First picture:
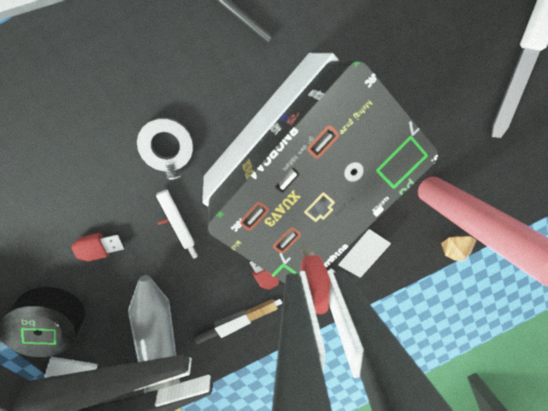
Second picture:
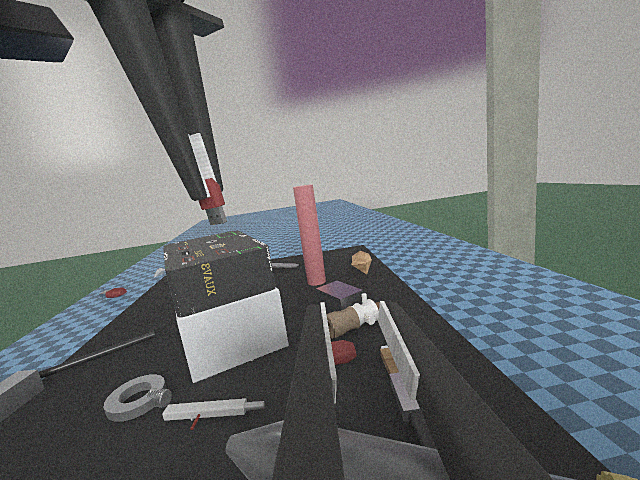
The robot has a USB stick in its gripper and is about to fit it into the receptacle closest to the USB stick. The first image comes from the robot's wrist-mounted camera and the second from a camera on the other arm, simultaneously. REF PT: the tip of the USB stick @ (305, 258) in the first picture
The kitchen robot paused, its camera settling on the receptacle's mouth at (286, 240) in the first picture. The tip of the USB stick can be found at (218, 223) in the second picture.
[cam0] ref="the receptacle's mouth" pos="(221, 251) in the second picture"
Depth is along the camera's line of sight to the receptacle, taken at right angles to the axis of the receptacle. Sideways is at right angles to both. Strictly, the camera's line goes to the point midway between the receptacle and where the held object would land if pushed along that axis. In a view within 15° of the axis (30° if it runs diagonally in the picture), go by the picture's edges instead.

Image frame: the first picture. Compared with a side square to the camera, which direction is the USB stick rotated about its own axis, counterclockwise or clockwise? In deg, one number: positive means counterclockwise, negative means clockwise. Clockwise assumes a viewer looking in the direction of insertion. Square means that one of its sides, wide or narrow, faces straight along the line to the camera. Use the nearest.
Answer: -19

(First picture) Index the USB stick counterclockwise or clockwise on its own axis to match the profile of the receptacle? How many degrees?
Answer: clockwise, 42°

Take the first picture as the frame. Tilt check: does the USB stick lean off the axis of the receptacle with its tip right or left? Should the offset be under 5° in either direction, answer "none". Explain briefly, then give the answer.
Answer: Tip at (305, 258)
30 mm back along its center line: (320, 299)
If it were straight, that would be at (326, 303)
The difference has a component of 4.1 px left
At about 2.66 px/mm, that's 4.1 / 2.66 = 1.5 mm
Its rear end leans asin(1.5 / 30) = 3° that way, so its tip points right
Answer: none

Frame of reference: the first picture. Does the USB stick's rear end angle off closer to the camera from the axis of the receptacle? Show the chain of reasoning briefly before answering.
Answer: If it were straight, the USB stick would be seen about 37° from end-on
It's seen about 32° from end-on
Its rear end leans 37 - 32 = 5° closer to the camera, so its tip points farther from the camera
Answer: yes
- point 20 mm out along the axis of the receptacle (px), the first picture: (296, 263)
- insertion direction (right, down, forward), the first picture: [-0.17, -0.42, 0.89]
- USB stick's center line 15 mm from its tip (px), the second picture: (212, 203)
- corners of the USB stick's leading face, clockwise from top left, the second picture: (210, 225), (214, 223), (227, 221), (223, 223)
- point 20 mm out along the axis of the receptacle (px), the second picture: (215, 223)
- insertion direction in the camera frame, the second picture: [0.14, 0.97, 0.22]
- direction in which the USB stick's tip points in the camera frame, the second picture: [0.23, 0.94, 0.27]
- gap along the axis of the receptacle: 19.3 mm
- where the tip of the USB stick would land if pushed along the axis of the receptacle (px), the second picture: (224, 249)
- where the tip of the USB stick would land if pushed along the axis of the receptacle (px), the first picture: (296, 237)

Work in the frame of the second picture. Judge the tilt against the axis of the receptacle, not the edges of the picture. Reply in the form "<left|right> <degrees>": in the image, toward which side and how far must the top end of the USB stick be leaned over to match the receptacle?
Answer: right 6

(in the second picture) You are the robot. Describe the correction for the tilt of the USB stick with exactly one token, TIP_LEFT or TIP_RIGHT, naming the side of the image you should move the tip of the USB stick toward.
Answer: TIP_LEFT
